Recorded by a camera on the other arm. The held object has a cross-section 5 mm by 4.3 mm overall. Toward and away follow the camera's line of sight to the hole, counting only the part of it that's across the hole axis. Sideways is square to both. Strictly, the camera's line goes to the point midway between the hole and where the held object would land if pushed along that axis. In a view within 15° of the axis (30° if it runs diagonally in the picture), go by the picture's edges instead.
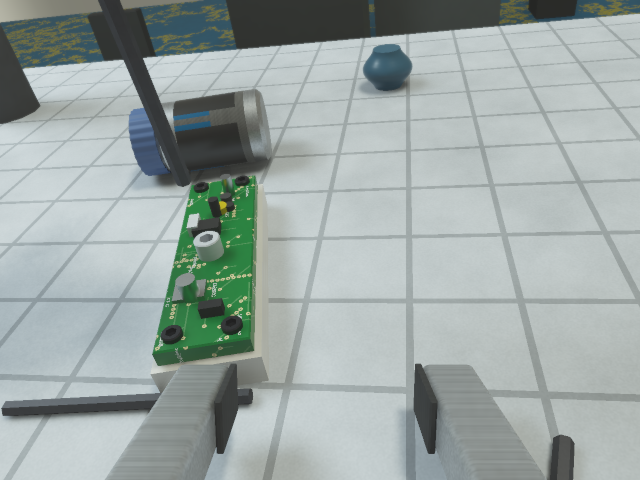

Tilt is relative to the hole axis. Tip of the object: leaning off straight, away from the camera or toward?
Away

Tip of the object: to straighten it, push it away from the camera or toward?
Toward

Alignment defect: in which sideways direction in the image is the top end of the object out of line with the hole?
Left

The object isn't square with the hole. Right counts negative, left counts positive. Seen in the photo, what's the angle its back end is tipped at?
3°

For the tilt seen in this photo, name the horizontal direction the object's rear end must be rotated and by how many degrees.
Right, 3°

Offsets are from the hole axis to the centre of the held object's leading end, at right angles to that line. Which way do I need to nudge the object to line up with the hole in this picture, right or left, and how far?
Right, 1 mm

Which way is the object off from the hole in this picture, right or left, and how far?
Left, 1 mm

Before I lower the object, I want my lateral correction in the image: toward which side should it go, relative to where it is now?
The right.
